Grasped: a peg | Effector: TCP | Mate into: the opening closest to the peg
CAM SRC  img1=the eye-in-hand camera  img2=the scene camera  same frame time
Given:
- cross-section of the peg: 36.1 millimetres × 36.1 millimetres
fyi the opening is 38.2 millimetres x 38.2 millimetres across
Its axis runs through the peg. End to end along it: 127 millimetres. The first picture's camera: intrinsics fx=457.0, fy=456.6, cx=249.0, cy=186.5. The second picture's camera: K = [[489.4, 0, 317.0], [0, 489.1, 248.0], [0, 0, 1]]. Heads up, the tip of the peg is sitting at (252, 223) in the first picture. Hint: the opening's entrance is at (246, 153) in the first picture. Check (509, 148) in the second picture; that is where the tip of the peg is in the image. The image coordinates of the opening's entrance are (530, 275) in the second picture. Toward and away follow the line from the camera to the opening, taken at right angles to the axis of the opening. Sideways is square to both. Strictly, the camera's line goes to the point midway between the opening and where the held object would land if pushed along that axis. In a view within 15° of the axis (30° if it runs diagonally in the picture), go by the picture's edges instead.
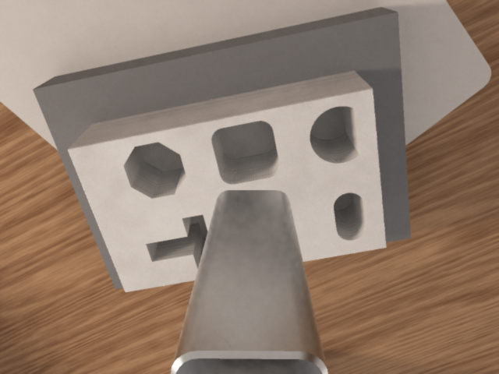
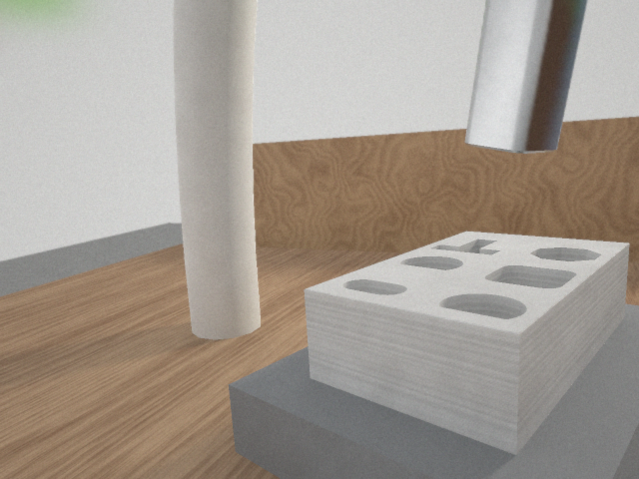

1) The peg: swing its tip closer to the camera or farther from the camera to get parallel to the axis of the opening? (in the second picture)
Closer

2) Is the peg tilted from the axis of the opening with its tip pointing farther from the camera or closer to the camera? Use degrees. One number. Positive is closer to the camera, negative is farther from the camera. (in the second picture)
-3.9

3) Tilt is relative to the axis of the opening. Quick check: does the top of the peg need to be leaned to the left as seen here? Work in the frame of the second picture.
Yes.

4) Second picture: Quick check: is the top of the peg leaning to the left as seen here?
No.

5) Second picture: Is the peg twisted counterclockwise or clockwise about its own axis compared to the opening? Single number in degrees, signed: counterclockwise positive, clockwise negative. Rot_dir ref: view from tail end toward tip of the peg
-11.5

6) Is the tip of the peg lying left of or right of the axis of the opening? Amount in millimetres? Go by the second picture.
11 mm left

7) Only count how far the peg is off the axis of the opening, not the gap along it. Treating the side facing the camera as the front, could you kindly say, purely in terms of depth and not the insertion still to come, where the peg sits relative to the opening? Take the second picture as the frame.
Behind it

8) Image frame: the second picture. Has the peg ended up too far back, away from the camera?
Yes

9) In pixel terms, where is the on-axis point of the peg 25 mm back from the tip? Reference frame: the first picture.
(252, 244)

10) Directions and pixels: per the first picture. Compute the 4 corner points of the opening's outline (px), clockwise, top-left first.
(208, 130), (270, 118), (281, 175), (222, 186)

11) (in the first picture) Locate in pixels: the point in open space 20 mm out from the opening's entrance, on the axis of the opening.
(246, 166)

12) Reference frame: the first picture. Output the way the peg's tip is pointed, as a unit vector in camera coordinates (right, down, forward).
[0.01, -0.28, 0.96]

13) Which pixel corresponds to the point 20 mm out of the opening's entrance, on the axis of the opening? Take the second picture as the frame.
(531, 238)

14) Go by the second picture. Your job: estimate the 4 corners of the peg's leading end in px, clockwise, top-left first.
(462, 144), (500, 143), (558, 151), (520, 153)

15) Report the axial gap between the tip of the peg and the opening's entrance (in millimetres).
66

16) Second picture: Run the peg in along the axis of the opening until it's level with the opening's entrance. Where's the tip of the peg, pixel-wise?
(507, 273)

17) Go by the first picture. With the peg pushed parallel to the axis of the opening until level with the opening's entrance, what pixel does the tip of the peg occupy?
(251, 170)

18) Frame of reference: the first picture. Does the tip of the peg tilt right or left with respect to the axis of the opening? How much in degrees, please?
1.1° right

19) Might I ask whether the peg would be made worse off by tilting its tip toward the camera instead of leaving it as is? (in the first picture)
No
